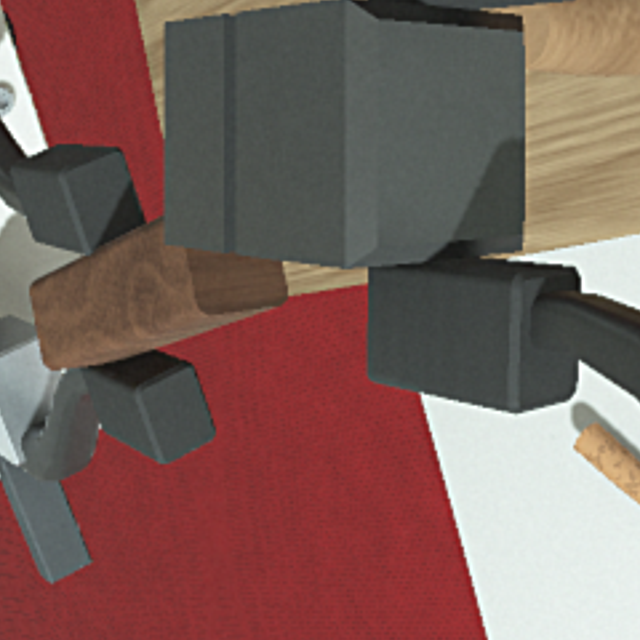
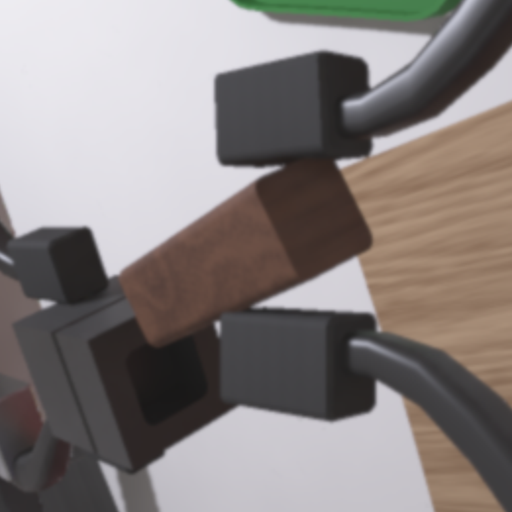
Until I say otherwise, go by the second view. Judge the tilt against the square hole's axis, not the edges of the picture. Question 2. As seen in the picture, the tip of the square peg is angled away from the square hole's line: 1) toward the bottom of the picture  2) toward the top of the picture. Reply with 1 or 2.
1

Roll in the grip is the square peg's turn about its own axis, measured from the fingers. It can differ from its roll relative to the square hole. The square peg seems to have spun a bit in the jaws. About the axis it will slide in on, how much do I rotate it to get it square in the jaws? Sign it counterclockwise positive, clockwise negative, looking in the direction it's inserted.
-19°

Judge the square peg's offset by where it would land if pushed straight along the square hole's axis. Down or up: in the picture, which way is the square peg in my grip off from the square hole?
up

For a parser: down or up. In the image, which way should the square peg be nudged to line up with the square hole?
down

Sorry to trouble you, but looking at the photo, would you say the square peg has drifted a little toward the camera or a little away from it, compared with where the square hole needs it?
toward

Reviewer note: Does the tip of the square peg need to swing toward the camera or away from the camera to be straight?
The tip needs to swing 10° toward the camera.
